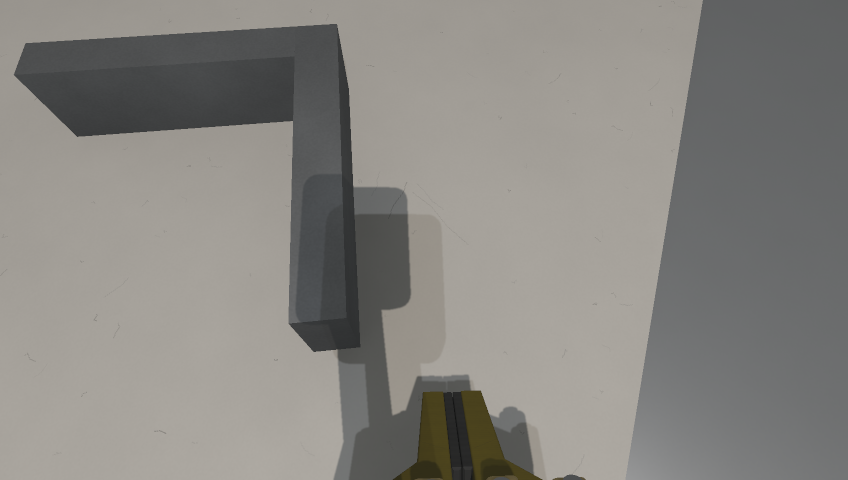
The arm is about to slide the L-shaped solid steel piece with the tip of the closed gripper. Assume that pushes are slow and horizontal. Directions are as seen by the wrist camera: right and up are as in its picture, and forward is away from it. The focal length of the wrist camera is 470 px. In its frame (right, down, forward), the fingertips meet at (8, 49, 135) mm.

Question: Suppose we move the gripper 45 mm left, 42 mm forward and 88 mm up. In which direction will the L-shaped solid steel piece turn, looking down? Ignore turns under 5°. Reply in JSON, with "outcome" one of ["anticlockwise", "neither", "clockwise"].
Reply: {"outcome": "neither"}

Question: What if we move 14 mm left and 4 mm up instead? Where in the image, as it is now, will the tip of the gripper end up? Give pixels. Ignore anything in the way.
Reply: (404, 395)

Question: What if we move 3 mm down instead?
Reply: (451, 420)

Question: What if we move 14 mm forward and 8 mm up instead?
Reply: (448, 368)

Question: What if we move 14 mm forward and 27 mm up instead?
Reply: (449, 309)
